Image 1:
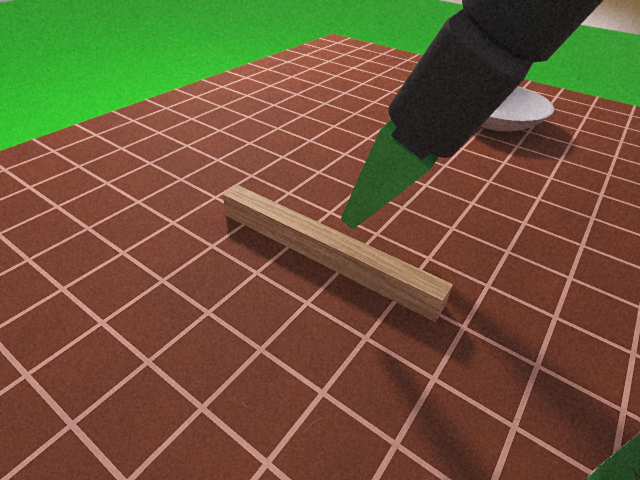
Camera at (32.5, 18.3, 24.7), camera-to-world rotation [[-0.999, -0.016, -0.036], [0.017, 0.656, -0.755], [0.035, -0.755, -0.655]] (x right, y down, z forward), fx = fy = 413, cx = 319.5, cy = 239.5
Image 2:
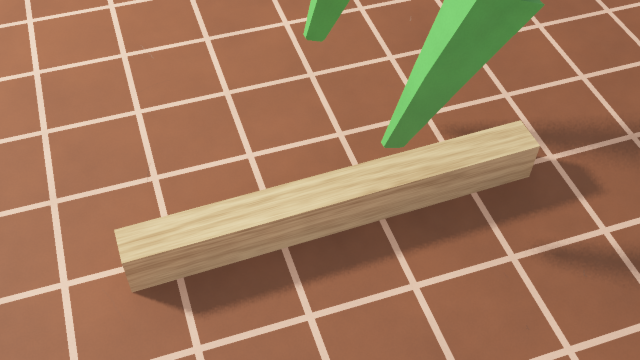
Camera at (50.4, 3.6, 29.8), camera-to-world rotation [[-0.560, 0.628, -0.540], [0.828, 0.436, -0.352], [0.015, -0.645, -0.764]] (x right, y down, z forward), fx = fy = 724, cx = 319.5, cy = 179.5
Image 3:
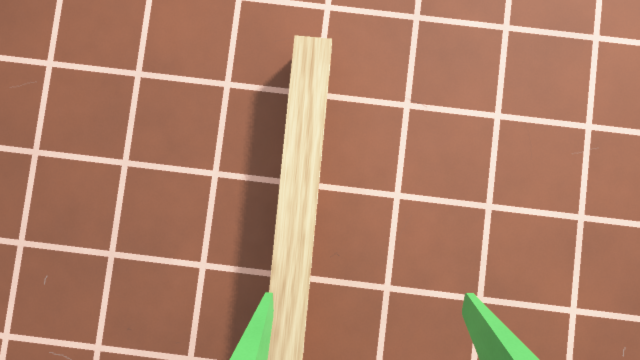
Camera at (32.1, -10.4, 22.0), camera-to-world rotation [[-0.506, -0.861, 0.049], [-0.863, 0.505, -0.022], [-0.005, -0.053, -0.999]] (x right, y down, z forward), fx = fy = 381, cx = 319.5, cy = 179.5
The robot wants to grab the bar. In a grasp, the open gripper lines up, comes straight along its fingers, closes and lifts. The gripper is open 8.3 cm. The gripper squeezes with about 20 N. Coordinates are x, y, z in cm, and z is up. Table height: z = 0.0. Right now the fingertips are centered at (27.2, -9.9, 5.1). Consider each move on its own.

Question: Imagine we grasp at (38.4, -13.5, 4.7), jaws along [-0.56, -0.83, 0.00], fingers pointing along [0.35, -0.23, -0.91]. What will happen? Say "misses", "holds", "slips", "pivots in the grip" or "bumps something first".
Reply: misses

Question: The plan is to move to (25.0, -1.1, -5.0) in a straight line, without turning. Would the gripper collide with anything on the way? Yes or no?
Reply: Yes

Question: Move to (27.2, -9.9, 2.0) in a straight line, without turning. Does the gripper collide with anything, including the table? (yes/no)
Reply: yes
